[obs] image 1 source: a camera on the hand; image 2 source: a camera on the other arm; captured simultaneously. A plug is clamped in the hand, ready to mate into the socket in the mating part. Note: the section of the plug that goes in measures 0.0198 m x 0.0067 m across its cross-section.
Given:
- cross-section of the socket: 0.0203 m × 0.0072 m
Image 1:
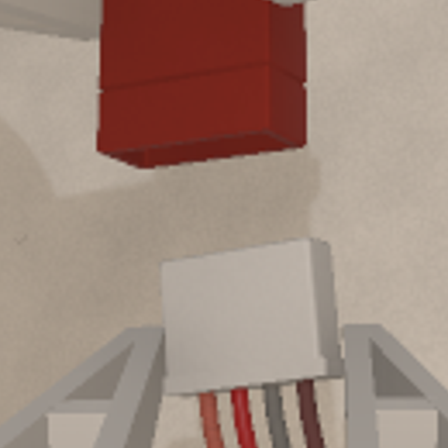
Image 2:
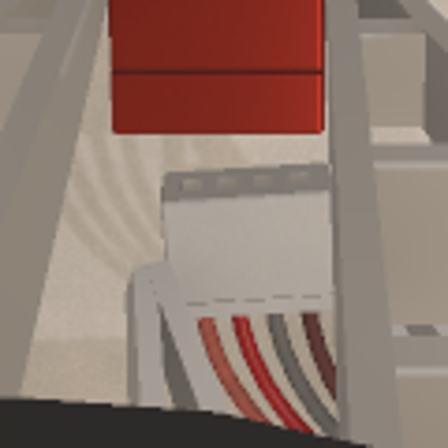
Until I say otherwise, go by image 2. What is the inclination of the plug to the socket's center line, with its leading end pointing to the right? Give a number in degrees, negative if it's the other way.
-4
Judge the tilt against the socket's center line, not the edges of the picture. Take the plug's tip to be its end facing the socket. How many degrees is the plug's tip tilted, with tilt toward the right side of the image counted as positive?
-4°
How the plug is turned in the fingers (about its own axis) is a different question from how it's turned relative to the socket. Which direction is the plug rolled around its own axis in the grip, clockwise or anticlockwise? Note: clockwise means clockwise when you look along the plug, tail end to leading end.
Anticlockwise
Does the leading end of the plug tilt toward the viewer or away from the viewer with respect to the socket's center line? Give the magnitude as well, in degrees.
Toward, 3 degrees
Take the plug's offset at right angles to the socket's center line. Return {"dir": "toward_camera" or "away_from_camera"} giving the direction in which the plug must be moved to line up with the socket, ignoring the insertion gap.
{"dir": "toward_camera"}
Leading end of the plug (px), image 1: (244, 252)
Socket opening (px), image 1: (201, 150)
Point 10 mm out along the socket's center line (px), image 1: (200, 234)
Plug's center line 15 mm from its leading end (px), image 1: (254, 381)
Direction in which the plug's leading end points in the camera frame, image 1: [-0.09, -0.96, 0.25]
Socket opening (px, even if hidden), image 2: (219, 115)
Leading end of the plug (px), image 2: (245, 181)
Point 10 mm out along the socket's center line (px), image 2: (220, 196)
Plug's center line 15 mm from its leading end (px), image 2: (254, 291)
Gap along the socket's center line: 11.3 mm
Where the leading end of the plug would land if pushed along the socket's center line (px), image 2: (244, 92)
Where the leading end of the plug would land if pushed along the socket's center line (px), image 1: (244, 158)
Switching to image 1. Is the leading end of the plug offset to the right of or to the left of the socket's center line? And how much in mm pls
Right, 5.1 mm
